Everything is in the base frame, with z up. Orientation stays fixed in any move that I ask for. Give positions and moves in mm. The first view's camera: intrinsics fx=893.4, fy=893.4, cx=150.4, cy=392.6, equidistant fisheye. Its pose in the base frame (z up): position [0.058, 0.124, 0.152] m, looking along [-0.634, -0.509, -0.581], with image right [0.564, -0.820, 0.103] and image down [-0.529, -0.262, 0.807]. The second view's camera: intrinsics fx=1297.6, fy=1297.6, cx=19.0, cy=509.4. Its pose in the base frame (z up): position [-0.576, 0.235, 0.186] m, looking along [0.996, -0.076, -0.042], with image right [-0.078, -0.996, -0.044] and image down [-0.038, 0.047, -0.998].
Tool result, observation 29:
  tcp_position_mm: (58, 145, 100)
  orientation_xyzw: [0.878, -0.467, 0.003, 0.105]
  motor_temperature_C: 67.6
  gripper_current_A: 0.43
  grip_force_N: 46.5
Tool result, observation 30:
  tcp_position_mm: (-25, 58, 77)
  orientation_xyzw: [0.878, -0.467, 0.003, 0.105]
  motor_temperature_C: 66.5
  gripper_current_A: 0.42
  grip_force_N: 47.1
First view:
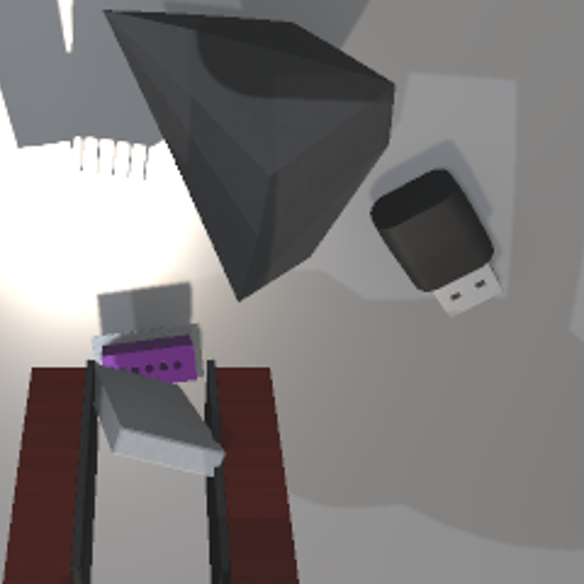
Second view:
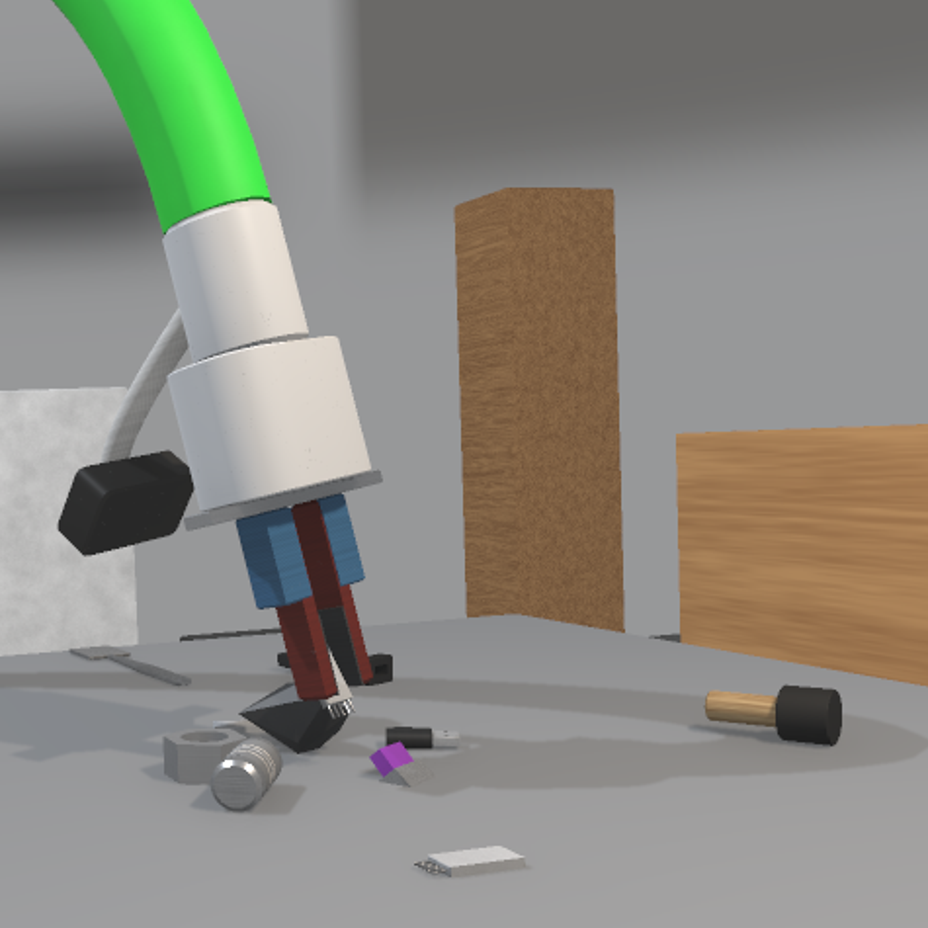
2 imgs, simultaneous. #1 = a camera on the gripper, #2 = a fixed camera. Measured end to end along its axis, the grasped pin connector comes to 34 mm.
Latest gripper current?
0.42 A
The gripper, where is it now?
(-25, 58, 77)
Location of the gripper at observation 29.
(58, 145, 100)
